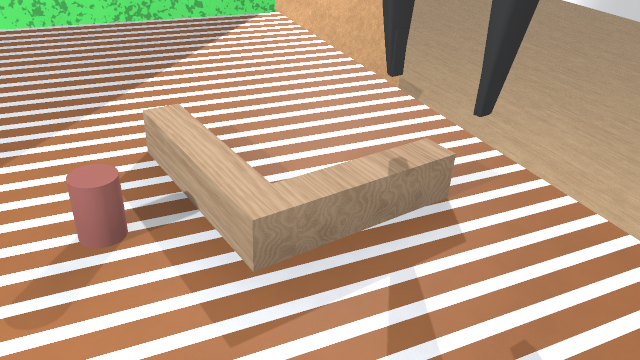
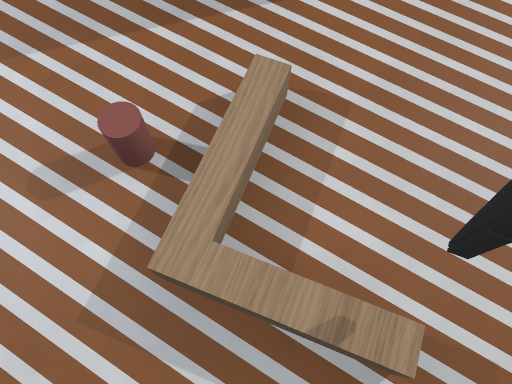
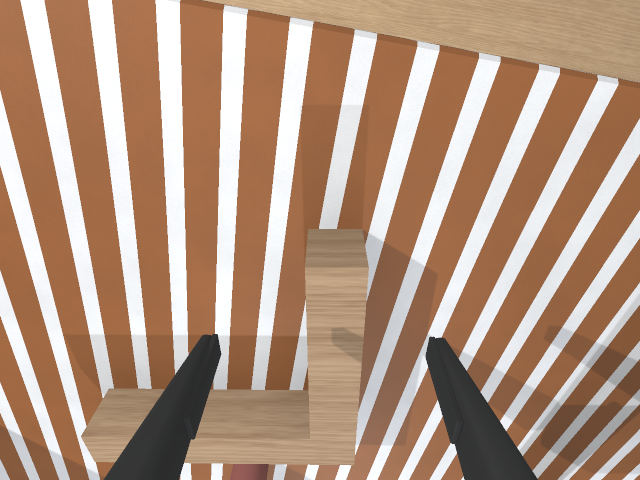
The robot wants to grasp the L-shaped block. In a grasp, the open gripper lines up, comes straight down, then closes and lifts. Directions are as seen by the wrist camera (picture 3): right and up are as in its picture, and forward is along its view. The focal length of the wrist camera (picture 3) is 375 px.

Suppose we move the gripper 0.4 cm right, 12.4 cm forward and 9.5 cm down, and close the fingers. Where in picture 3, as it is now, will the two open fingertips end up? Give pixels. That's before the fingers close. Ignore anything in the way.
(273, 430) and (380, 432)

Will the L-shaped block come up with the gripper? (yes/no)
no

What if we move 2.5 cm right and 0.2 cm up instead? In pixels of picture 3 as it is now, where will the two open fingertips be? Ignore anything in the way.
(288, 338) and (495, 341)

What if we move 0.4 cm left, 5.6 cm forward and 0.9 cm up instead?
(240, 294) and (387, 296)

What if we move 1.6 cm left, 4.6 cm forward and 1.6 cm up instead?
(211, 284) and (366, 286)

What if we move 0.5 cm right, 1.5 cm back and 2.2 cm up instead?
(221, 287) and (455, 290)

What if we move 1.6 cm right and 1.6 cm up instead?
(264, 298) and (471, 300)

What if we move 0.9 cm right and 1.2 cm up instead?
(245, 309) and (452, 311)

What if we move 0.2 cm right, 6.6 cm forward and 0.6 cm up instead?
(257, 298) and (395, 299)
